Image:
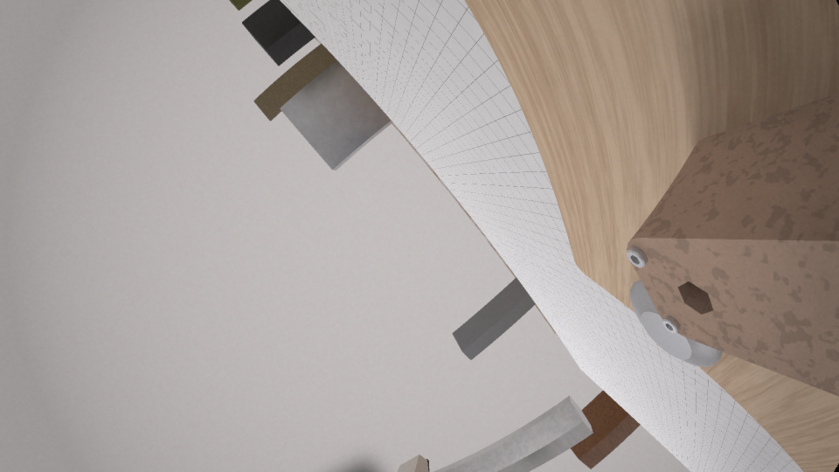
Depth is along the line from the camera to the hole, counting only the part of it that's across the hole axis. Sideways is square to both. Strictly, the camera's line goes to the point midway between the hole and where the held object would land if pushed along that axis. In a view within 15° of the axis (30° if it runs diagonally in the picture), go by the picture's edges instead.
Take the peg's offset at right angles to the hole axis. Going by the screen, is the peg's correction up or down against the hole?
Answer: The correction is down on the screen.
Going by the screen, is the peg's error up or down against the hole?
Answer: The error is up on the screen.
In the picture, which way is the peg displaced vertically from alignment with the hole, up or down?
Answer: Up
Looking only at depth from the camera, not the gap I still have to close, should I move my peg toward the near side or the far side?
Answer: Toward the near side.
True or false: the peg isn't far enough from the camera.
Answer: False
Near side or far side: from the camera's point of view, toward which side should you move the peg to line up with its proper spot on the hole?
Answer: Near side
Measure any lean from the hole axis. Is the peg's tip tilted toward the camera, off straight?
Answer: Yes.
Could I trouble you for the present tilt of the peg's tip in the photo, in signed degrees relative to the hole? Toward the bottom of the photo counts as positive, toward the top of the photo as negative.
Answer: +7°
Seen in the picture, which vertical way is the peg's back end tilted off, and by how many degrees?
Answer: Up, 7°
